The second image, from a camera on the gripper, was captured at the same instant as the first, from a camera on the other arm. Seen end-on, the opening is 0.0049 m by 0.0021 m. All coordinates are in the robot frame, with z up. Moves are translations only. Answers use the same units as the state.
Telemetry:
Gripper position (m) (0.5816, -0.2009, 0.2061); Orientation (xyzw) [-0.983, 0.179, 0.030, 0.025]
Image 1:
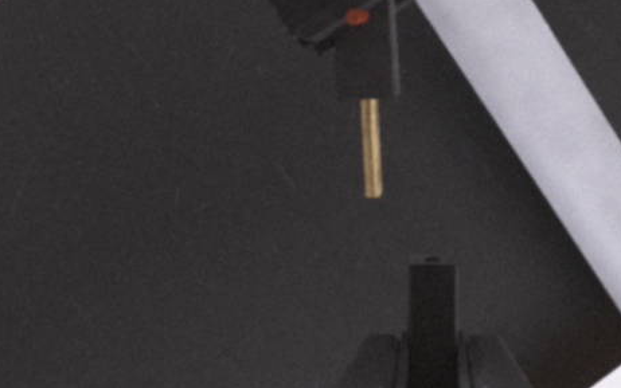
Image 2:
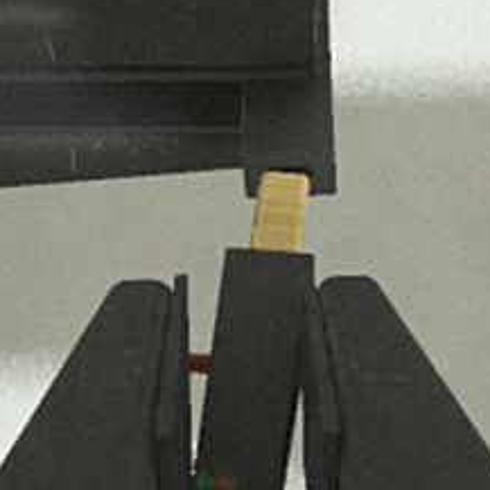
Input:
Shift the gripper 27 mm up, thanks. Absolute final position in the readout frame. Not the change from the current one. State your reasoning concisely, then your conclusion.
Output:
Now at (0.5816, -0.2009, 0.2061)
Move by (0.0000, 0.0000, 0.0270)
x: 0.5816 + 0.0000 = 0.5816
y: -0.2009 + 0.0000 = -0.2009
z: 0.2061 + 0.0270 = 0.2331
Final answer: (0.5816, -0.2009, 0.2331)
